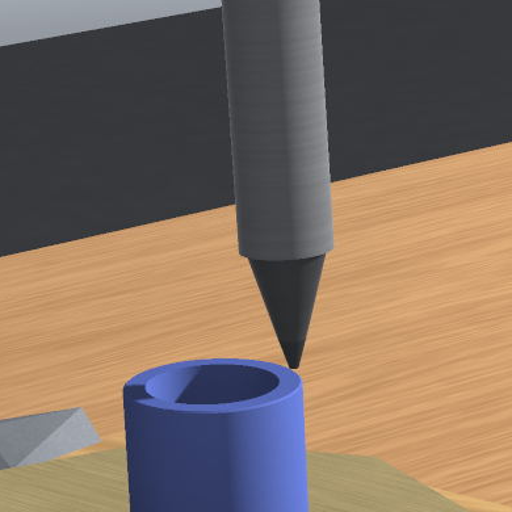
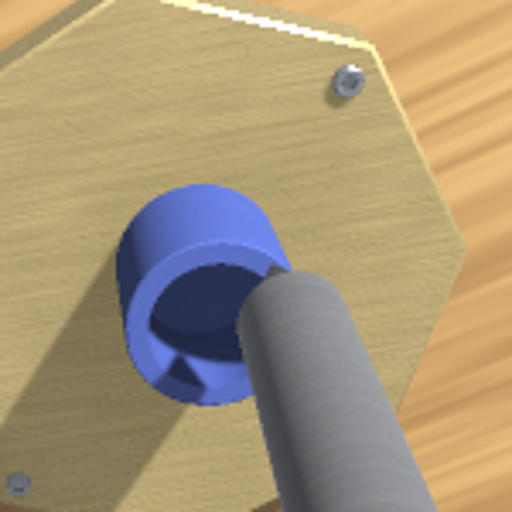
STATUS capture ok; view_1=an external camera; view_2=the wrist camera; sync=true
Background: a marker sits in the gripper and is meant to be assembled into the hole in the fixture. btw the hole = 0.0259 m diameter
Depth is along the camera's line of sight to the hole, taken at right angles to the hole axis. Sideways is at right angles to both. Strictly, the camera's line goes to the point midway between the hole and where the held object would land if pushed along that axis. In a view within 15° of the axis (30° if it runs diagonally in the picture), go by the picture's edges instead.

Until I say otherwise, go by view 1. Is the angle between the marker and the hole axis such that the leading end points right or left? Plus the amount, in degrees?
right, 1 degree
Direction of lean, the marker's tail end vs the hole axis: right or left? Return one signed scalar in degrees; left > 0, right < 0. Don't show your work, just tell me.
+1
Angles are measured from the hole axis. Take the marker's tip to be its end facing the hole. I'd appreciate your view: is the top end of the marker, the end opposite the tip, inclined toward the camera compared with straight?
No
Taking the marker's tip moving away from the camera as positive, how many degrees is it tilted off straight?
-2°
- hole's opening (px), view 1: (212, 383)
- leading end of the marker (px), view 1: (294, 367)
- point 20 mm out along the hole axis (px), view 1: (206, 283)
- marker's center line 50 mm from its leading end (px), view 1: (277, 111)
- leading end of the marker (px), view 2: (273, 269)
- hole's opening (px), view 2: (215, 327)
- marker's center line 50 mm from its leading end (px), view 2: (317, 396)
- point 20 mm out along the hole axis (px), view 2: (229, 375)
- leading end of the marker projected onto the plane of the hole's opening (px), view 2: (271, 264)
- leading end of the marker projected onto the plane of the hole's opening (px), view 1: (294, 379)
